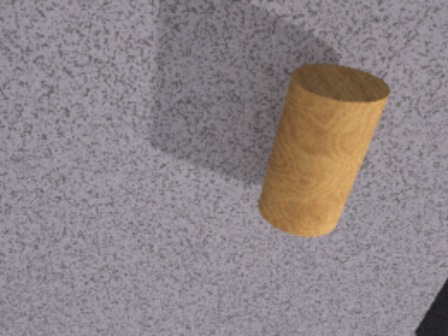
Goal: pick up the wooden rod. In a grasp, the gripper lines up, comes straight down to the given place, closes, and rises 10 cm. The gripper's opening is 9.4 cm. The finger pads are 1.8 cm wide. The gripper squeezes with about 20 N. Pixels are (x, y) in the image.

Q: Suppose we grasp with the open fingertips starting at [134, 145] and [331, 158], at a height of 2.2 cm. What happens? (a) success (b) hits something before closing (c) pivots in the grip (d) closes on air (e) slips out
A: b
